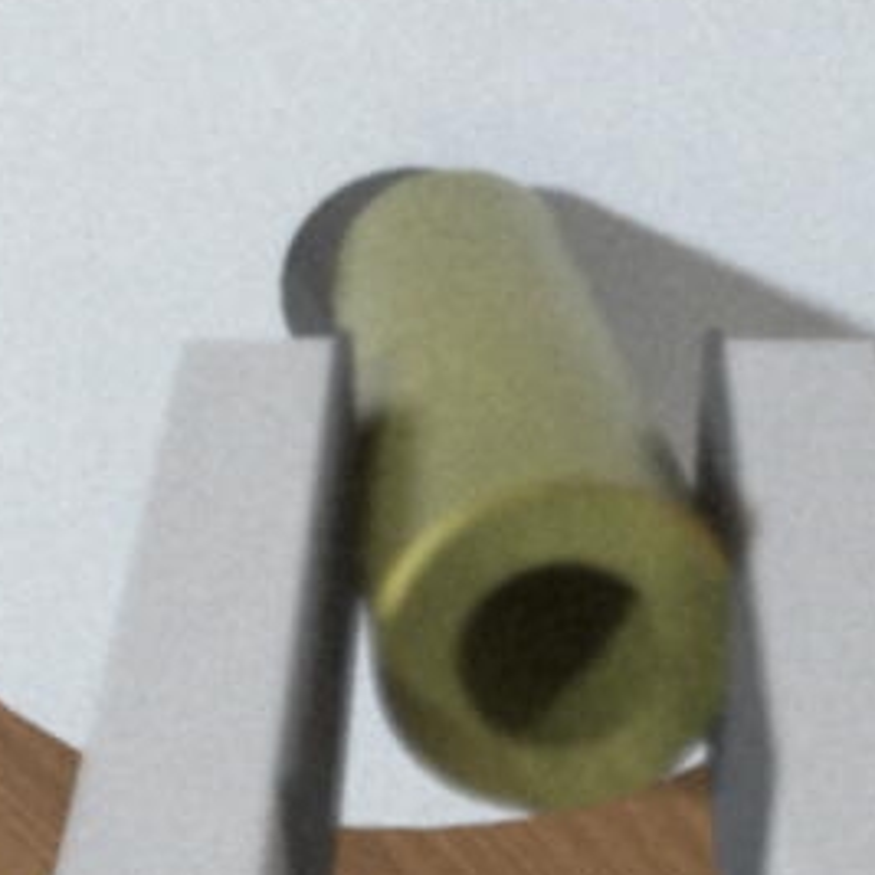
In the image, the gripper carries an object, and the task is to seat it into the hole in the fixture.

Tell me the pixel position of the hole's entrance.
(415, 292)
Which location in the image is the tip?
(456, 289)
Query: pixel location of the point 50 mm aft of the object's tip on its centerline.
(552, 628)
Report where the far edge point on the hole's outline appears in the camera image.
(421, 411)
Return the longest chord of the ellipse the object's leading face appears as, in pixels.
248 px
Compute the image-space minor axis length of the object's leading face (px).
234 px
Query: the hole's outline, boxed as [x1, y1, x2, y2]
[279, 166, 551, 411]
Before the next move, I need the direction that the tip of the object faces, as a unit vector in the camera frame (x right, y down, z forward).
[-0.10, -0.37, 0.92]
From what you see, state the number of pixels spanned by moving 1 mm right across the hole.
14.1
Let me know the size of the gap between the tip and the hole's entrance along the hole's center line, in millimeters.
7 mm
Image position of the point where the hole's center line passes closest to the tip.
(416, 335)
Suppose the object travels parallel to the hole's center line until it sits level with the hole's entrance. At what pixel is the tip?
(454, 248)
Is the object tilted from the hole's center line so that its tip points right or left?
Left
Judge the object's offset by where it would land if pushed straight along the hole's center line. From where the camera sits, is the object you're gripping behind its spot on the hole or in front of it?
In front
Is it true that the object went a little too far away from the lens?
No
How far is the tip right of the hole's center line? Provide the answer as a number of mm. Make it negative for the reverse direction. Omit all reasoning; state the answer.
3
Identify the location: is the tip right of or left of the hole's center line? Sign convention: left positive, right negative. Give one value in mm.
-3
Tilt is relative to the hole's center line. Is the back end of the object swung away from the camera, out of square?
No
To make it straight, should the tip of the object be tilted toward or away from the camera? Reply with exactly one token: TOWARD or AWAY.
TOWARD
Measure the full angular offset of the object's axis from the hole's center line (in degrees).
9 deg
